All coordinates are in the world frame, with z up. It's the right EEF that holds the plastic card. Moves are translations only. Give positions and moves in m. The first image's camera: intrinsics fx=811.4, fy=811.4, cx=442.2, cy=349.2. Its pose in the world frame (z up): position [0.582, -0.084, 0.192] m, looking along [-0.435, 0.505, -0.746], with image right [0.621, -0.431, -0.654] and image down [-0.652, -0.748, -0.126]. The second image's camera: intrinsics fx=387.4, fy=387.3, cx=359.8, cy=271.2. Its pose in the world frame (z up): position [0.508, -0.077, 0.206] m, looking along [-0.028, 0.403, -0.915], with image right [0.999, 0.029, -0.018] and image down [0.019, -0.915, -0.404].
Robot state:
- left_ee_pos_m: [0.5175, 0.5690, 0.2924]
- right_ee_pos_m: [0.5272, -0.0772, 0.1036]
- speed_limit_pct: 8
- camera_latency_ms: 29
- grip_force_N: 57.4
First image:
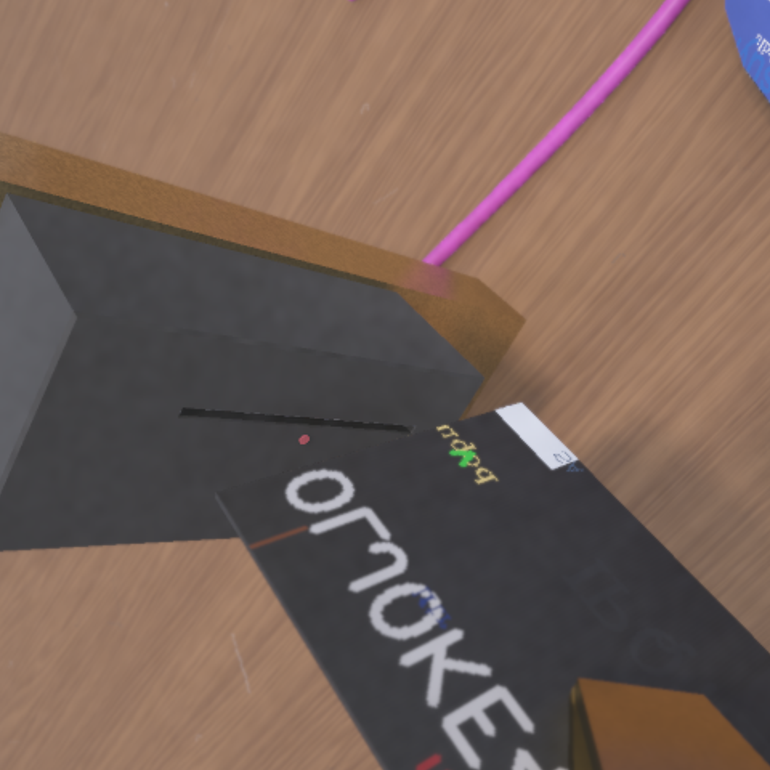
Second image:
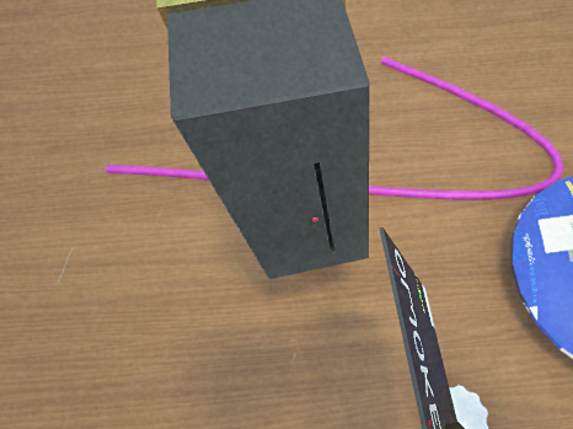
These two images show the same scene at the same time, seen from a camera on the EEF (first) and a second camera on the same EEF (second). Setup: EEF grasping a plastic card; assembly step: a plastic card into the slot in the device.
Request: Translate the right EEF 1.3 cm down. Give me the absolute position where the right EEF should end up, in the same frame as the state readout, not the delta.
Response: [0.5272, -0.0772, 0.0906]
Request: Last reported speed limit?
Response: 8%
